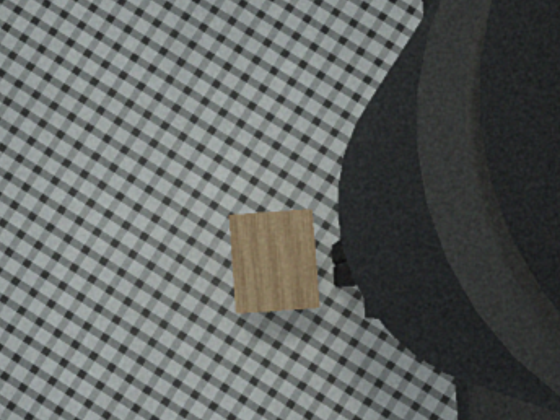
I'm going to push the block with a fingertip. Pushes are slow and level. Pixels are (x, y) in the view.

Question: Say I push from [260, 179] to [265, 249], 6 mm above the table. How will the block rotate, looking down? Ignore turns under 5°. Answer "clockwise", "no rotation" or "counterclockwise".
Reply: no rotation
